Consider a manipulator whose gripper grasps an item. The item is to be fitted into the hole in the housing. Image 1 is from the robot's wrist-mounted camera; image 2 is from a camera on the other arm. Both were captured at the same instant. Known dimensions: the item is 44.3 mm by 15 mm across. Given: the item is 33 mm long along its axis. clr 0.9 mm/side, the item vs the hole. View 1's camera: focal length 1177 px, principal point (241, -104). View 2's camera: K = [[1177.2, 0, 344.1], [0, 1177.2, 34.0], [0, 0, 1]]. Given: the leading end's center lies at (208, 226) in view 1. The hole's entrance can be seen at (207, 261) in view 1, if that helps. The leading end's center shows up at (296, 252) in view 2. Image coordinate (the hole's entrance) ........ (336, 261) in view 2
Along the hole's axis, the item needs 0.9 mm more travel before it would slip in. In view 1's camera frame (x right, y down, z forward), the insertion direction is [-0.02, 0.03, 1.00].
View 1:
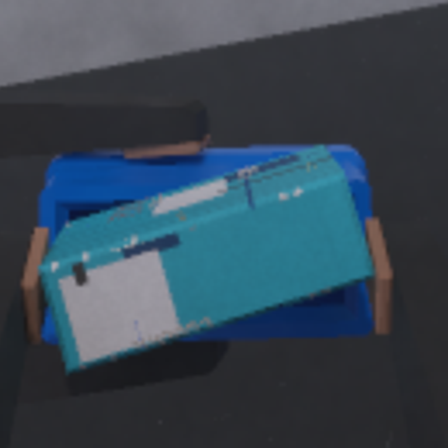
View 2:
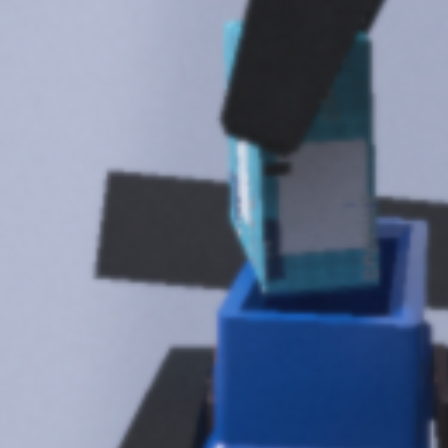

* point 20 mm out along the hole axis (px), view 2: (339, 126)
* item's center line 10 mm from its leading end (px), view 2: (294, 185)
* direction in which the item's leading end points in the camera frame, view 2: [0.03, 1.00, 0.07]
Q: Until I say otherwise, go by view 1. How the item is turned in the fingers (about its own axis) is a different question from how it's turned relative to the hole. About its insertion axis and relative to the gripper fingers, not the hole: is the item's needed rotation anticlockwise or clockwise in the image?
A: clockwise
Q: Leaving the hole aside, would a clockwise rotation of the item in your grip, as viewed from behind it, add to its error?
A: No
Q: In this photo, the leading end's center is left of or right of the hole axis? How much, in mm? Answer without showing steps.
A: 0.2 mm right
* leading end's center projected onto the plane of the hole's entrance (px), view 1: (208, 225)
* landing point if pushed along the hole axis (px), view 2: (296, 258)
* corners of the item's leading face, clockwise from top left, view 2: (237, 224), (317, 218), (371, 288), (270, 297)
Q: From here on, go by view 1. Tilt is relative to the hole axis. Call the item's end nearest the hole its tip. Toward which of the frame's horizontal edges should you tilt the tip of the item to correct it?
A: Toward the top edge
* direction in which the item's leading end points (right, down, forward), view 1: [-0.02, 0.09, 1.00]
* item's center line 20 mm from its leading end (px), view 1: (208, 252)
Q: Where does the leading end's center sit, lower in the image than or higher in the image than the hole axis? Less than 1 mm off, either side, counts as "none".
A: higher
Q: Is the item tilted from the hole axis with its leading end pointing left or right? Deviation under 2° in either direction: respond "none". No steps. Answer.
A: none
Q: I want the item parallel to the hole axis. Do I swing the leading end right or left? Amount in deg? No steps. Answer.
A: 0°
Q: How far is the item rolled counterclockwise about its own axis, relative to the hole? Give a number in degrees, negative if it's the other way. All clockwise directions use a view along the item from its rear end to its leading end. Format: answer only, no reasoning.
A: +16
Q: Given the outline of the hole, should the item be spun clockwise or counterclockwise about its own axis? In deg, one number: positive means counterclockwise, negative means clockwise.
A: -16
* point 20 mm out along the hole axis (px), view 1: (205, 298)
